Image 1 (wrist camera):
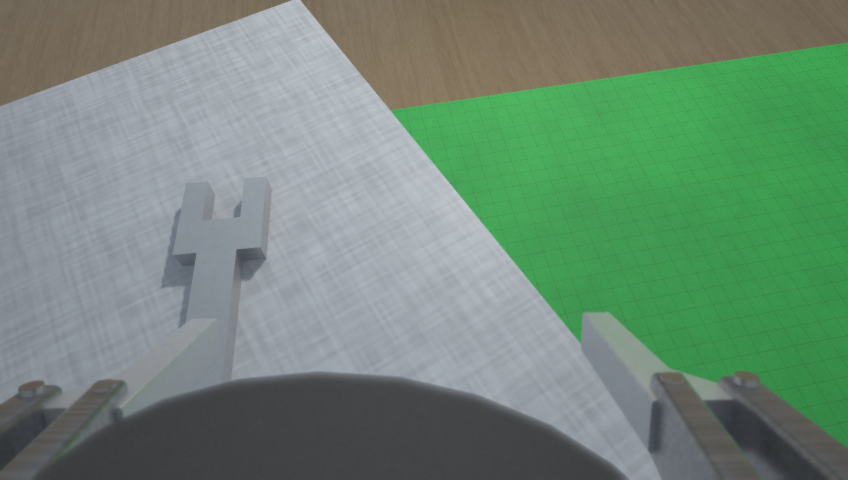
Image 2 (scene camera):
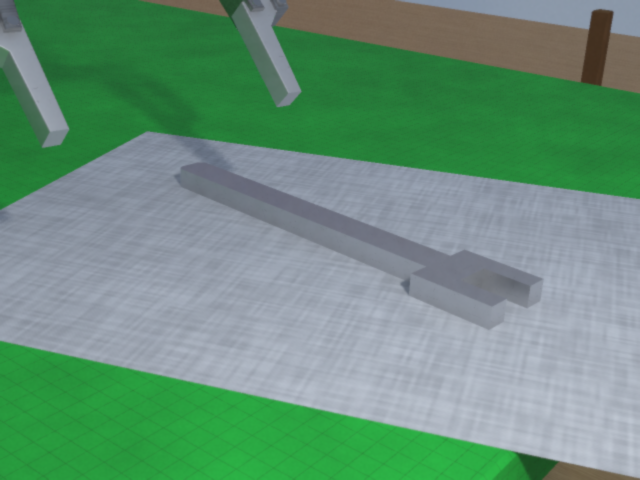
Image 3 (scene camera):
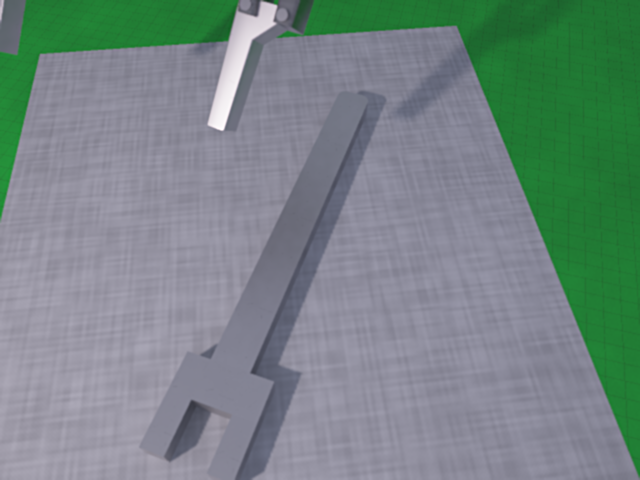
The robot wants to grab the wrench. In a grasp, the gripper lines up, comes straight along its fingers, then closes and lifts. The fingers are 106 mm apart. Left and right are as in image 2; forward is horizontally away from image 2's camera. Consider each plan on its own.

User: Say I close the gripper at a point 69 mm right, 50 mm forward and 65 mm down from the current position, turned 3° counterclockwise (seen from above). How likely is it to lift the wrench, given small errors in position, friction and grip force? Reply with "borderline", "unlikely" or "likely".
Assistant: likely

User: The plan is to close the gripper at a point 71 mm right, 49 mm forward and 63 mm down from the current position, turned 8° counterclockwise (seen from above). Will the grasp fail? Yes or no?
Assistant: No

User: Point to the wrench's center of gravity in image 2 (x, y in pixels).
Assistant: (343, 234)
